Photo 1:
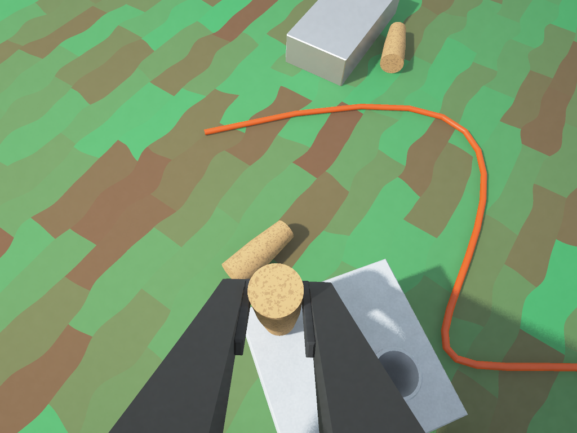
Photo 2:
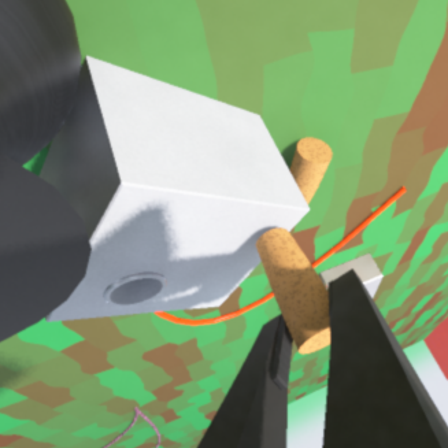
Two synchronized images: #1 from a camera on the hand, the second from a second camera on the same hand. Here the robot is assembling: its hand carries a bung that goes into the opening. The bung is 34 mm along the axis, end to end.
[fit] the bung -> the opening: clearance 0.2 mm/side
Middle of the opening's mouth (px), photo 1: [396, 373]
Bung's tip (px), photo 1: [279, 319]
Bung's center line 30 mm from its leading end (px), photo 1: [276, 293]
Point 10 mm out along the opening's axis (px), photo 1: [406, 369]
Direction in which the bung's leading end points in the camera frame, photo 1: [0.01, 0.45, 0.89]
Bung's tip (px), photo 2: [272, 239]
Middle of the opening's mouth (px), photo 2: [137, 291]
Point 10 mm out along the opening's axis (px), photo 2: [145, 323]
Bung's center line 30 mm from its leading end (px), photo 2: [317, 327]
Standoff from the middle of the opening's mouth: 1.8 mm
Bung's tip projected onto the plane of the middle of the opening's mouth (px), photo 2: [270, 234]
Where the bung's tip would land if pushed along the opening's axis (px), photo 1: [279, 320]

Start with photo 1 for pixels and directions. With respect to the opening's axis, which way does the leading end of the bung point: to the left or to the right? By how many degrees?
Right, 3°

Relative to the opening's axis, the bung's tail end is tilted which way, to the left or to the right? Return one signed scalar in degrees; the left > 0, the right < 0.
3

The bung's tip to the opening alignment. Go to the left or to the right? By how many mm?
Right, 37.3 mm

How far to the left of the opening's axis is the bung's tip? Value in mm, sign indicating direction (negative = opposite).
37.3

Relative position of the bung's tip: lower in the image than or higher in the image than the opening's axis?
Higher

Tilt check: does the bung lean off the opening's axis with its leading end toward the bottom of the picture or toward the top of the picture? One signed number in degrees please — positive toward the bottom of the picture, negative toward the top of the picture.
-1
